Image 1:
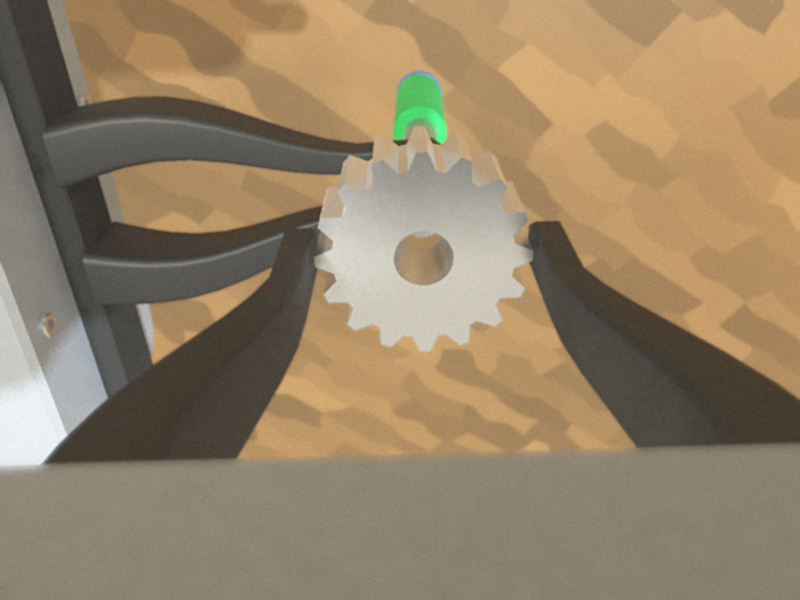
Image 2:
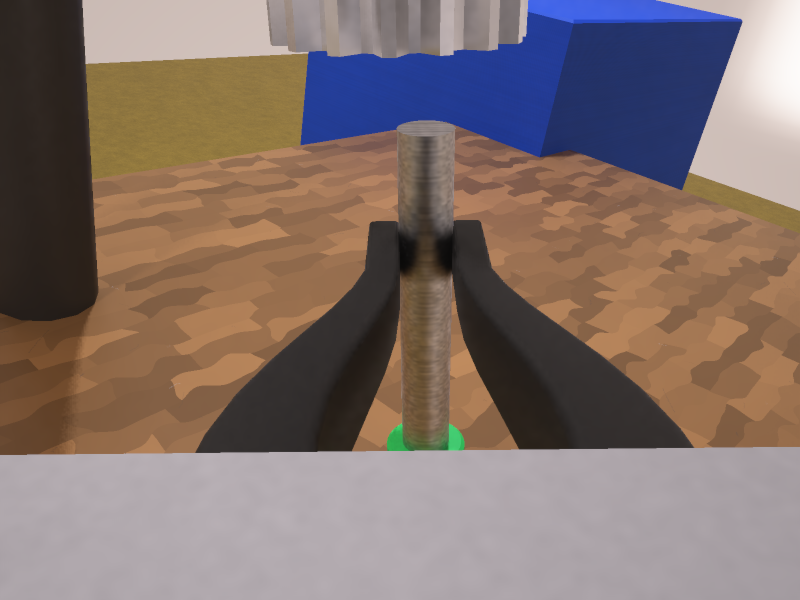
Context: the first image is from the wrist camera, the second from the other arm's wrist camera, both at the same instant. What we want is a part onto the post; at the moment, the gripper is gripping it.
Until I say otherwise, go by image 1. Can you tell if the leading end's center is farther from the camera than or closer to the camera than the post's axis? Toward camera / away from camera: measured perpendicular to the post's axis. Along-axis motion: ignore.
Closer
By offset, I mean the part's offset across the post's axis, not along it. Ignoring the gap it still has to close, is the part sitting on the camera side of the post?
Yes
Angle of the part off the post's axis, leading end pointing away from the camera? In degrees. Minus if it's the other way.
0
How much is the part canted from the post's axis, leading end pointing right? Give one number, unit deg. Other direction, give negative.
-1
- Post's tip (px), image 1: (421, 217)
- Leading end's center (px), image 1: (420, 224)
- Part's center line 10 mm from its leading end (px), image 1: (422, 248)
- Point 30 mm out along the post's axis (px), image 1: (422, 292)
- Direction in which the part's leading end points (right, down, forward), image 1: [-0.01, -0.48, 0.88]
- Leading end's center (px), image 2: (397, 36)
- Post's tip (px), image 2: (425, 128)
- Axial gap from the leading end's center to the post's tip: 12 mm
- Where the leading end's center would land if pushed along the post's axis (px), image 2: (399, 128)
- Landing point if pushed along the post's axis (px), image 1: (420, 198)
